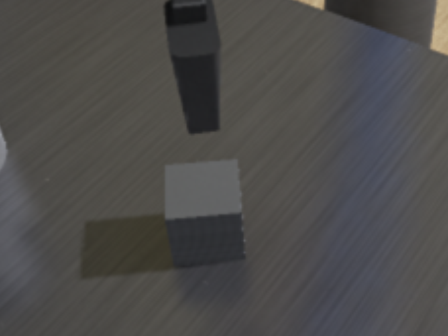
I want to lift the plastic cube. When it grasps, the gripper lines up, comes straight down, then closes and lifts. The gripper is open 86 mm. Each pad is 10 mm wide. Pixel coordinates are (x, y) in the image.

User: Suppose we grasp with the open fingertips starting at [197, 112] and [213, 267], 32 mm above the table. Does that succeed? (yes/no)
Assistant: no
